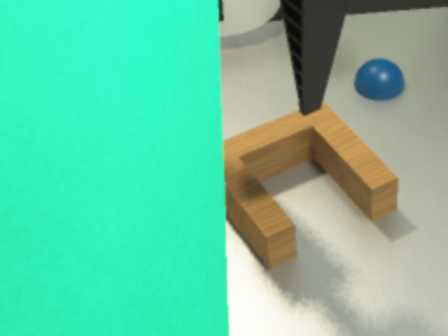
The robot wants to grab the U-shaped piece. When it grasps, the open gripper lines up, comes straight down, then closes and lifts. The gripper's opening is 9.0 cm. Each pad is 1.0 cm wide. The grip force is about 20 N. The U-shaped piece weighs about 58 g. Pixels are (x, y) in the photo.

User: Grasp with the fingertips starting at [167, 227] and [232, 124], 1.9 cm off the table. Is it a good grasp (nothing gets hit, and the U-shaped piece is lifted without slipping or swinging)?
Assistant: No.
